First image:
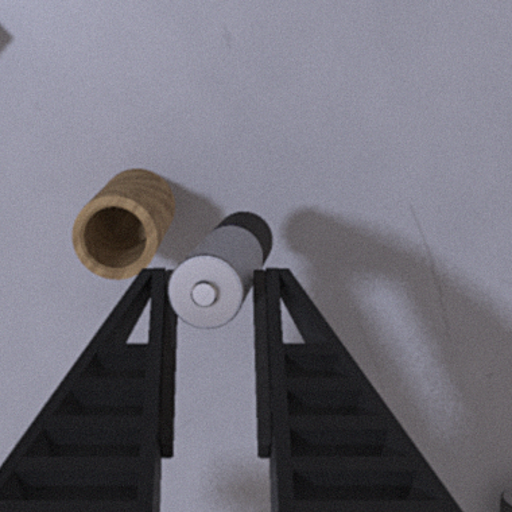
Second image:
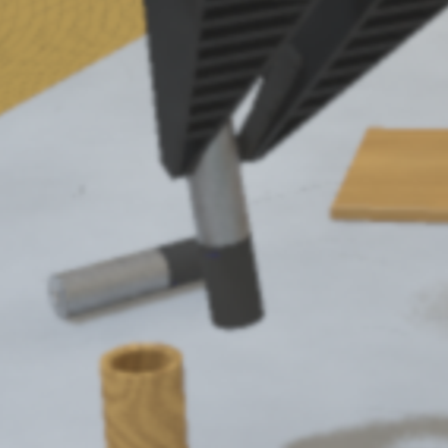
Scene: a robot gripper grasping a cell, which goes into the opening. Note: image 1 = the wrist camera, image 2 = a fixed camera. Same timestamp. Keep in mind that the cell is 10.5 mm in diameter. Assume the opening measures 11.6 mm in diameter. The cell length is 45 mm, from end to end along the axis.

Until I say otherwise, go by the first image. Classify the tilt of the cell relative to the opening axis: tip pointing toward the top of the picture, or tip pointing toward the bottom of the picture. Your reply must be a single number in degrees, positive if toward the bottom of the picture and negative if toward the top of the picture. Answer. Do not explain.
+4.2

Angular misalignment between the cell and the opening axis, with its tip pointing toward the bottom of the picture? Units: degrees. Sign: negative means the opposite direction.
+4.2
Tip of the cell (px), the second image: (238, 320)

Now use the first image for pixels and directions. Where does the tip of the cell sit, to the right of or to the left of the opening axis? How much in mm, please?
Right, 24 mm

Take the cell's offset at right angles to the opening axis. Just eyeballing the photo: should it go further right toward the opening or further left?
It should go further left.
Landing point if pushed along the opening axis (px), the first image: (244, 239)
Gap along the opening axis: 1 mm
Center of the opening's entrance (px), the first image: (114, 238)
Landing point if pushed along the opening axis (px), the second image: (238, 323)
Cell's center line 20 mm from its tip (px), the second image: (222, 225)
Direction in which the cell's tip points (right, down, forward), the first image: [0.15, -0.24, 0.96]
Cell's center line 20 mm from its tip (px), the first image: (229, 260)
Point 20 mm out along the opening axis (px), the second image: (134, 261)
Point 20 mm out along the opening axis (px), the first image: (93, 267)

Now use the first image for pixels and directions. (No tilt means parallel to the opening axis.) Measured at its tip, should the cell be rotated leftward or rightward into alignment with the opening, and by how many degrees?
Leftward, 4.4°

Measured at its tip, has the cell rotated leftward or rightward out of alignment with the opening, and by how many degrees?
Rightward, 4.4°
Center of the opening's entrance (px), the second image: (141, 359)
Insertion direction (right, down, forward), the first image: [0.07, -0.32, 0.95]
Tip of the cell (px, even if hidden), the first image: (244, 240)
